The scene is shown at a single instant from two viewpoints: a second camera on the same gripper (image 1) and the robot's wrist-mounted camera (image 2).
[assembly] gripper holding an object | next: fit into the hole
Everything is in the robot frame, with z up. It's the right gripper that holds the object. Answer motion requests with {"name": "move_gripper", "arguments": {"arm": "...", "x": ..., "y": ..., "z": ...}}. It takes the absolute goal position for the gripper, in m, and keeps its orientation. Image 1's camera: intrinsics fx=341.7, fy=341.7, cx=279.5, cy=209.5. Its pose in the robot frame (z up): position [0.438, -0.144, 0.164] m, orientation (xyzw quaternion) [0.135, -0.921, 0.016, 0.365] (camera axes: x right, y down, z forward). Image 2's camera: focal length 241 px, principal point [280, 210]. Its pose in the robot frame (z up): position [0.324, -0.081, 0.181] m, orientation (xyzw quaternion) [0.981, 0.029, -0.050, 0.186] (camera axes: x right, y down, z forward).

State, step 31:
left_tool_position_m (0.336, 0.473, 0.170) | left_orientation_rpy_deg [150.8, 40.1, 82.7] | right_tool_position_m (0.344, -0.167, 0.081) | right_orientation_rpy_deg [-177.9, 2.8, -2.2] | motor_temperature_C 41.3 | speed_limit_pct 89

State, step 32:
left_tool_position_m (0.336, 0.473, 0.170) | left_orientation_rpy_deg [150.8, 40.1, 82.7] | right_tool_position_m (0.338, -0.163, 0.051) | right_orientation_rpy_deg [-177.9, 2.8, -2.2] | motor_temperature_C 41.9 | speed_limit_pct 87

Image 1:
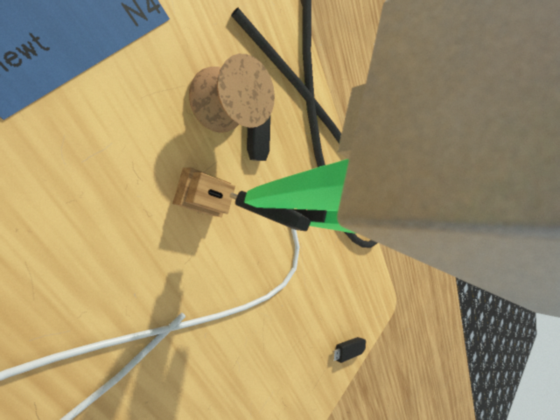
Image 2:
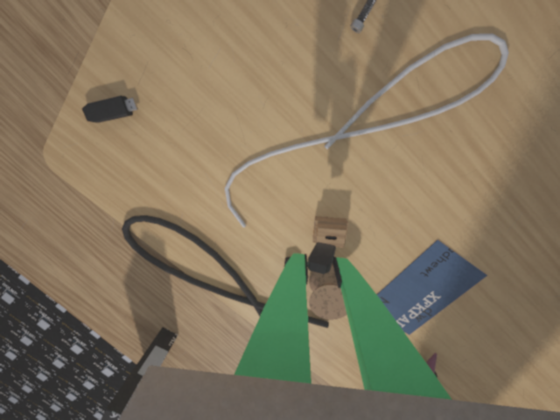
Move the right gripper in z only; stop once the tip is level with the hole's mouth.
{"name": "move_gripper", "arguments": {"arm": "right", "x": 0.338, "y": -0.163, "z": 0.040}}
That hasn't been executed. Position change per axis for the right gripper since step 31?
(-0.006, 0.004, -0.030)
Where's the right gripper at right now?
(0.338, -0.163, 0.051)
